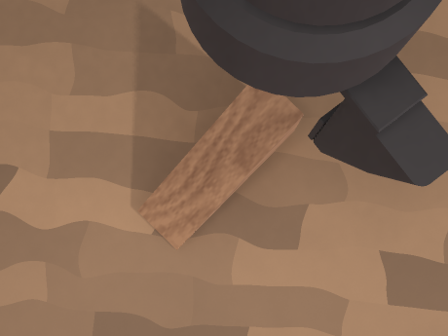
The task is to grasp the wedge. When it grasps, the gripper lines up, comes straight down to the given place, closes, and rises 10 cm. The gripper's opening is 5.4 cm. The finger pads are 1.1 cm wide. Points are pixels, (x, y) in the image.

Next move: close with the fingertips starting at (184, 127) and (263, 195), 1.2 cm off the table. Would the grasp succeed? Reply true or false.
true
